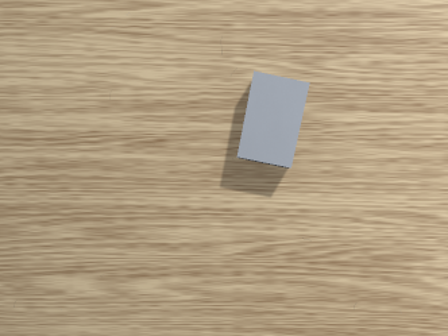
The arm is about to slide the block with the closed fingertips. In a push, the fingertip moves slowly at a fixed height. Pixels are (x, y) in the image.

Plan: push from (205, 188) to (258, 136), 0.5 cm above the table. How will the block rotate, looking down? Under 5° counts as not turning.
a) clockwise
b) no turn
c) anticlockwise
b
